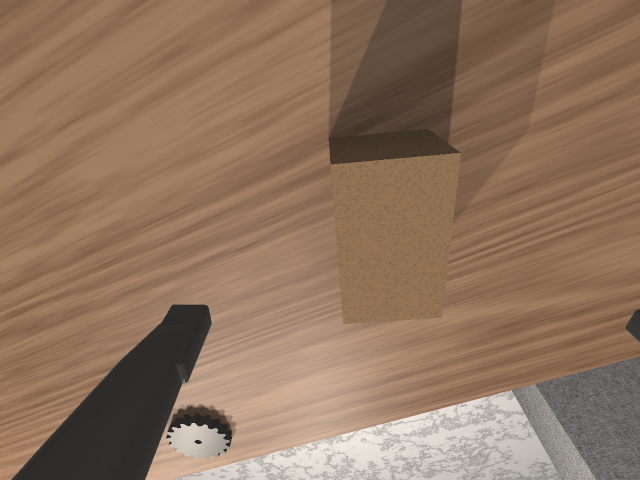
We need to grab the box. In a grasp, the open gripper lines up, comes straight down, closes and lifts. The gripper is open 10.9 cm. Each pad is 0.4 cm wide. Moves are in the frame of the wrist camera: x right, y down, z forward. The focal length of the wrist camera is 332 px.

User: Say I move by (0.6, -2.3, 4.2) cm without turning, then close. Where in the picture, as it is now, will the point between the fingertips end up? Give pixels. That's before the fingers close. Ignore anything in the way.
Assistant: (401, 232)

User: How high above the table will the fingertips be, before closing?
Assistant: 4.1 cm

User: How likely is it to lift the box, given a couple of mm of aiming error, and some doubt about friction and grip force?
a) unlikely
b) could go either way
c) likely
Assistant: b
